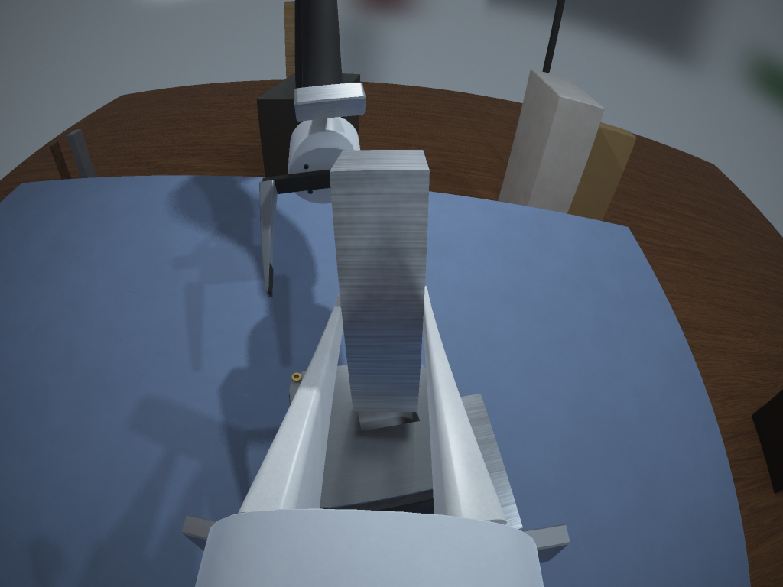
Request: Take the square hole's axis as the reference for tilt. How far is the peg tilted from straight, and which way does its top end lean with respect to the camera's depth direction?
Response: 12 degrees, top end away from the camera

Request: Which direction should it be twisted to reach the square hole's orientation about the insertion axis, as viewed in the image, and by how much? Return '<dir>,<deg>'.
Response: counterclockwise,14

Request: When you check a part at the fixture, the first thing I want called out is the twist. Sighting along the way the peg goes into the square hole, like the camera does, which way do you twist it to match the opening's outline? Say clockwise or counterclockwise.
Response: counterclockwise

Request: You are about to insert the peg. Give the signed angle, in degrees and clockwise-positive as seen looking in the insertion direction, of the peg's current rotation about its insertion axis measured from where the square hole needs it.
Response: +14°

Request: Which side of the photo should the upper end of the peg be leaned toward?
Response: The right.

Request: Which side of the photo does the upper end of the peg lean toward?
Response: The left.

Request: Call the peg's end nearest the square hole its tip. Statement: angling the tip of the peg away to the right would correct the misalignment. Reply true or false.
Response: false
